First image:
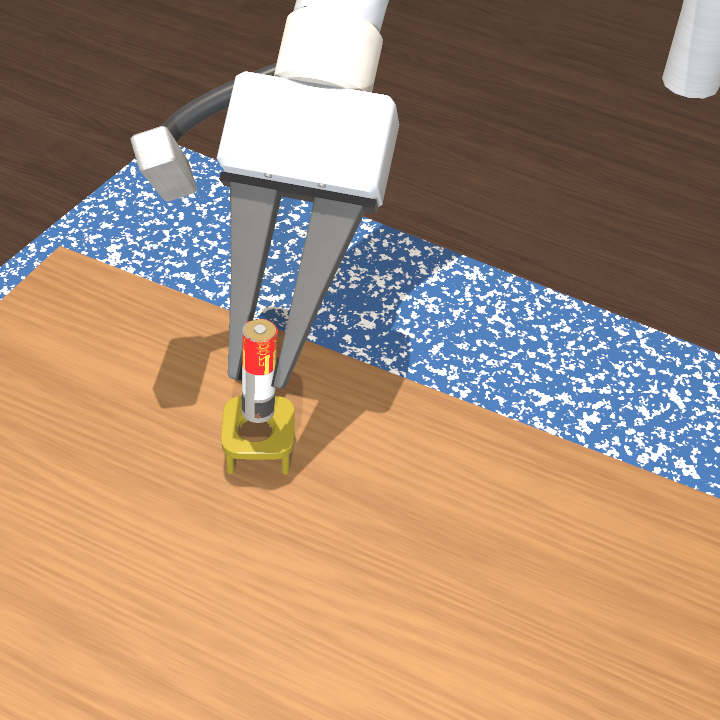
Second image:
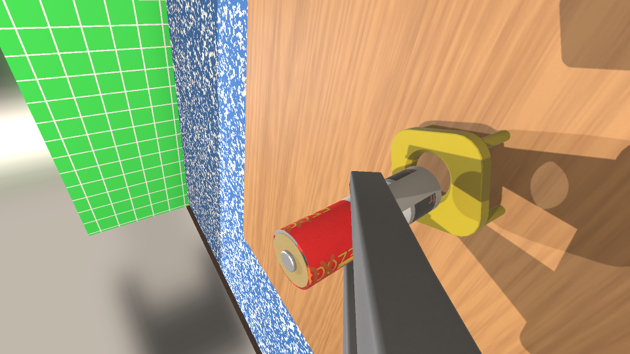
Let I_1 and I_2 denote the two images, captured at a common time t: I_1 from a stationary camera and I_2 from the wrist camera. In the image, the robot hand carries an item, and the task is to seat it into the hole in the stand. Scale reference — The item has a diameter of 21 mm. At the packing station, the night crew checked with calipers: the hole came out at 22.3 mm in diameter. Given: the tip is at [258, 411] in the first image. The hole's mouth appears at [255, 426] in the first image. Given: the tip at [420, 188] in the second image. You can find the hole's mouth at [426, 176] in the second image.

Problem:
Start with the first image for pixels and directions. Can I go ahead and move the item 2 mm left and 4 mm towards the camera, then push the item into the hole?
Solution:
Not yet. Tilt the item's tail end 2 deg left and 4 deg towards the camera, pivoting on its tip. Then make that move, and guide it straight in.

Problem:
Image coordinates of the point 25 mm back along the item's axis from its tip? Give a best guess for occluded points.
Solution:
[258, 383]

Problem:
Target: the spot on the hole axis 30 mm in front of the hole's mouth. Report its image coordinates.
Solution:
[254, 395]

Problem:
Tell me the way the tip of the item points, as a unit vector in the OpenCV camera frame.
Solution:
[-0.08, 0.73, 0.67]

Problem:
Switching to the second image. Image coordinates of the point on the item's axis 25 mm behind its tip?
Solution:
[382, 209]

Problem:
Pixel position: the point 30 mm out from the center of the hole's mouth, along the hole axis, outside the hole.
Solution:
[380, 195]

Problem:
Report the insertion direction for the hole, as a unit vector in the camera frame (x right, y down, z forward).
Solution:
[0.82, -0.27, 0.51]

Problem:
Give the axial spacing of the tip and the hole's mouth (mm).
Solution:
10

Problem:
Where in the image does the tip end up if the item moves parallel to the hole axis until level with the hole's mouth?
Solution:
[434, 182]

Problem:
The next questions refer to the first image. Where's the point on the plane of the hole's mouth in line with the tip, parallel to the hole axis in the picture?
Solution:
[258, 421]
